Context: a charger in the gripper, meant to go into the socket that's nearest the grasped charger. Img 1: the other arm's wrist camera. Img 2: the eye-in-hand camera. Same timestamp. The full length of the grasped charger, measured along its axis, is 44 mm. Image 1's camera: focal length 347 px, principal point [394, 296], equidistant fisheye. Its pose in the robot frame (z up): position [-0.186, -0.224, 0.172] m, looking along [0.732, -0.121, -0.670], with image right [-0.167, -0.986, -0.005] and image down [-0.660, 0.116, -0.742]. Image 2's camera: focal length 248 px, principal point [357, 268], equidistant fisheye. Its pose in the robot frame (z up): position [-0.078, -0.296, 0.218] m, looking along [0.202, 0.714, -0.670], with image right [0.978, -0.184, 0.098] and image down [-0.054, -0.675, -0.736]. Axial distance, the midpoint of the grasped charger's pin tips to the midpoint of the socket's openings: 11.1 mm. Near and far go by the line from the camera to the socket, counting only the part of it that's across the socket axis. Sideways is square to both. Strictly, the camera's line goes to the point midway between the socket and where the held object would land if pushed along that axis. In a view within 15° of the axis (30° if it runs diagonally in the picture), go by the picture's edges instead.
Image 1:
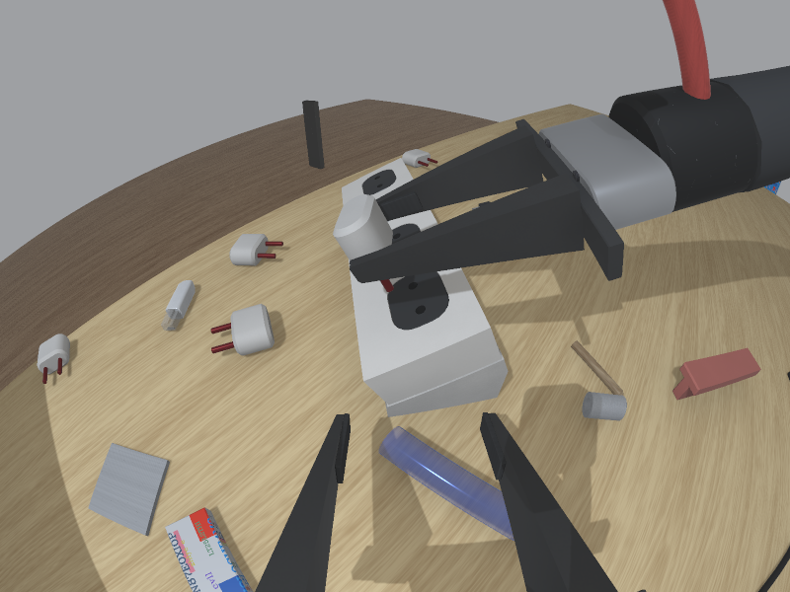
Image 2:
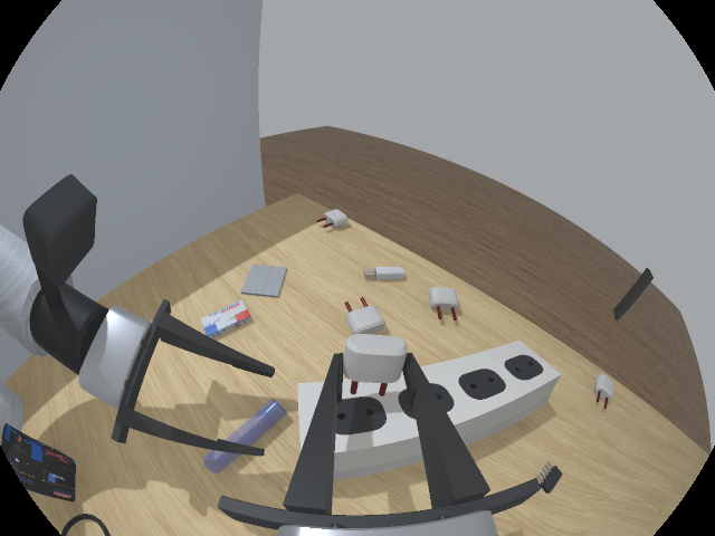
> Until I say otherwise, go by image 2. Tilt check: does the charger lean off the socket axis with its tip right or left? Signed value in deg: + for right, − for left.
-6
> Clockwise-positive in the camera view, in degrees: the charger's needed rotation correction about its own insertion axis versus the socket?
-12°
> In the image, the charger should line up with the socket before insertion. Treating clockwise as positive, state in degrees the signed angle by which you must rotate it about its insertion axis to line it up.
-12°
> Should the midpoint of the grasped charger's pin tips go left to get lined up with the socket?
yes
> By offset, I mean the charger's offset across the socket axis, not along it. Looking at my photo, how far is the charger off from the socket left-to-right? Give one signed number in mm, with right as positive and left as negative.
+7.3 mm
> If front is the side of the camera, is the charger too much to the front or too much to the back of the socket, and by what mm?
Too much to the back, 9.8 mm.
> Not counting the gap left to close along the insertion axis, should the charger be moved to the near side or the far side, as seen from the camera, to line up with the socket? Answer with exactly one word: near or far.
near
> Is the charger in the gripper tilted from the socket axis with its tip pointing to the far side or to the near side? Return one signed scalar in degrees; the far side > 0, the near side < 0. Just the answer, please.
-1
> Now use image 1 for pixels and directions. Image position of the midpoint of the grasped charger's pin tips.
[391, 278]
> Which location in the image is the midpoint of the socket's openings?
[416, 297]
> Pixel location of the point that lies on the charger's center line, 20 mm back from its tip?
[374, 249]
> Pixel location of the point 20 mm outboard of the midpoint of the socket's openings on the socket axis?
[401, 271]
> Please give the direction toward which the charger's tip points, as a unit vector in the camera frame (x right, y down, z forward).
[0.42, 0.70, 0.58]
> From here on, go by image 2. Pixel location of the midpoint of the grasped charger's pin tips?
[367, 393]
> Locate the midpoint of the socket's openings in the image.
[355, 414]
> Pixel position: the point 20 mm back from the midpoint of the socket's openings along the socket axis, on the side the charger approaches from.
[355, 395]
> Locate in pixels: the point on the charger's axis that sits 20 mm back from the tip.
[371, 372]
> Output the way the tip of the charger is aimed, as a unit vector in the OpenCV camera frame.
[-0.11, 0.95, 0.30]
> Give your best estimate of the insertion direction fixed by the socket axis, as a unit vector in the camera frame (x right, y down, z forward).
[-0.01, 0.95, 0.32]
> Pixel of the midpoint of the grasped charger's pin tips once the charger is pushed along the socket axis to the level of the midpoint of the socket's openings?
[366, 404]
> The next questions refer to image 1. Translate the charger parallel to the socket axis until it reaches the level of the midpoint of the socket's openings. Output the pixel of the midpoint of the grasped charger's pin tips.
[400, 291]
